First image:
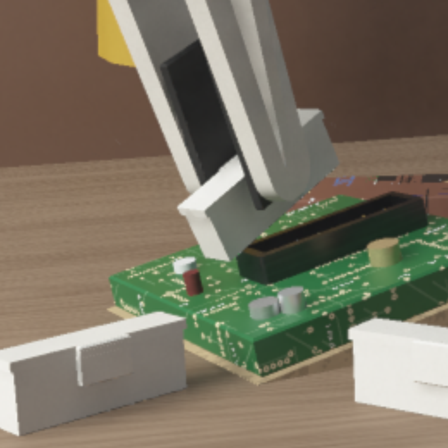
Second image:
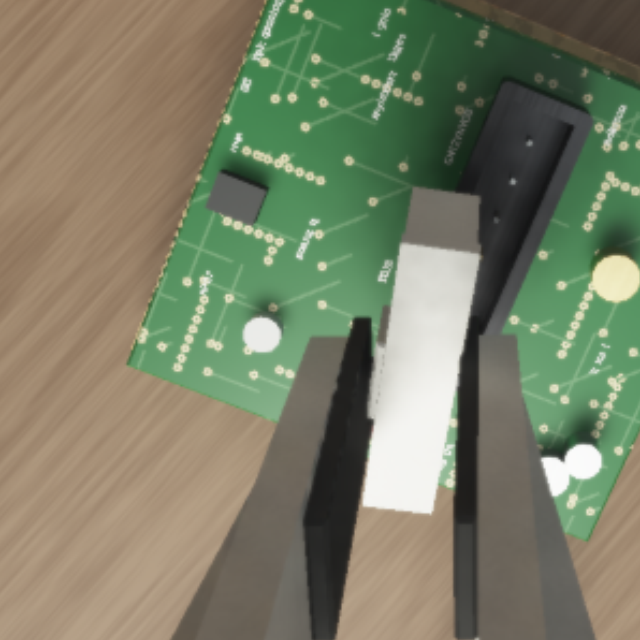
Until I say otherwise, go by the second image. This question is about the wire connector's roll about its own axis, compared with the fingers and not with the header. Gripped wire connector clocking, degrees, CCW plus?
-9°
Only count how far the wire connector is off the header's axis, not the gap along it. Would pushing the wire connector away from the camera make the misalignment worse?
Yes
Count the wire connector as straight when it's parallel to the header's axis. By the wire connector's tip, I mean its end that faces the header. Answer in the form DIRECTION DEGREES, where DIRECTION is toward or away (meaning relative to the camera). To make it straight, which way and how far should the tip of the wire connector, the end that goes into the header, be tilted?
away 16
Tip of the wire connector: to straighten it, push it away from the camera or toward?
Away
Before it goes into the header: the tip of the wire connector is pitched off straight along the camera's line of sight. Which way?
Toward the lens
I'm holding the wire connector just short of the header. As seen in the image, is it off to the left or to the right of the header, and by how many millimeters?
To the left, 7 mm
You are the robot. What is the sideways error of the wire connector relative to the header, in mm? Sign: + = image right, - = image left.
-7 mm
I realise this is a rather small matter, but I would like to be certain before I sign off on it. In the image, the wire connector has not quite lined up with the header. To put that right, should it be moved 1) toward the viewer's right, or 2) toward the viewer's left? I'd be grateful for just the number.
1
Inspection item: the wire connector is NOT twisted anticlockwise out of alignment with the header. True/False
False
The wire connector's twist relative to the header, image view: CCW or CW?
CCW
